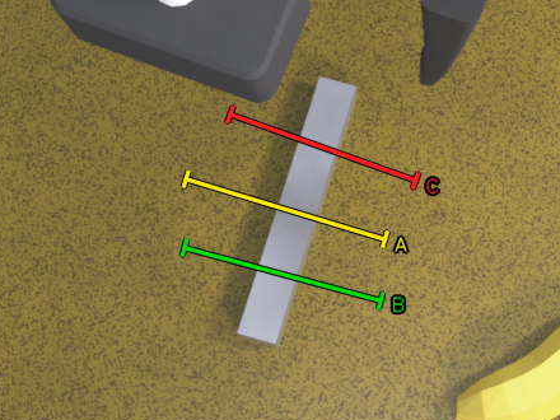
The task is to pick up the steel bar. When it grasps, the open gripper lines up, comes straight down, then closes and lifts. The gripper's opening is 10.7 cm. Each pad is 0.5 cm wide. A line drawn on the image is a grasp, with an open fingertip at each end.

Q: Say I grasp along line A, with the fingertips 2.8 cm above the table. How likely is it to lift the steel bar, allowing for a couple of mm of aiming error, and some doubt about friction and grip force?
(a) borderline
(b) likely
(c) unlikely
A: c
